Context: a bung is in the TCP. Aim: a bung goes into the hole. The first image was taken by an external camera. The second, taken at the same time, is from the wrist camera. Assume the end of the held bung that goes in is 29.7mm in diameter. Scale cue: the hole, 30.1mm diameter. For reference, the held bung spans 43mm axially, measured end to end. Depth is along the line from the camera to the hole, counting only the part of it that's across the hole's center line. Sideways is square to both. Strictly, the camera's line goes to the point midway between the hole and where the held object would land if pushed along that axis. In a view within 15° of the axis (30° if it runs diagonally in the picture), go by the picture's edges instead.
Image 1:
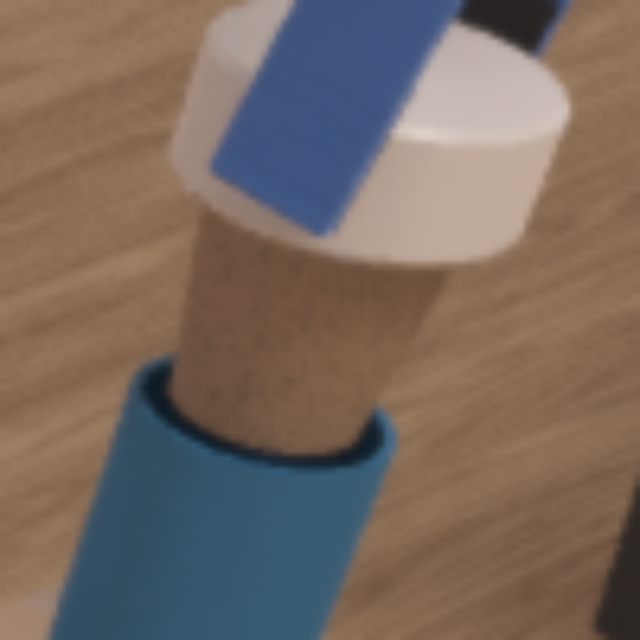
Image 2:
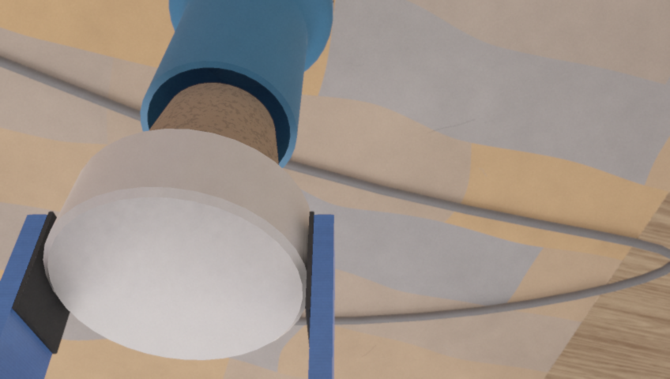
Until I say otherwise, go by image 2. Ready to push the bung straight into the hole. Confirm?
Yes. It's lined up and straight, so guide it straight in.
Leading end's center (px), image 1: (264, 409)
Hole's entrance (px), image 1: (263, 411)
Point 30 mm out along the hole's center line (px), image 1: (347, 175)
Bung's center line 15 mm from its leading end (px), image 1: (305, 293)
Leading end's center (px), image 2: (219, 130)
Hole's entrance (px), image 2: (219, 130)
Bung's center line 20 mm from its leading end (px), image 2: (203, 193)
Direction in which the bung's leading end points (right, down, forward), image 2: [0.00, -0.66, 0.75]
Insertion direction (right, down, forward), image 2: [0.01, -0.66, 0.75]
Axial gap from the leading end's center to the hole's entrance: 0.2 mm
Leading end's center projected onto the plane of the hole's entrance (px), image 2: (220, 130)
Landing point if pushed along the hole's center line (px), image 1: (263, 410)
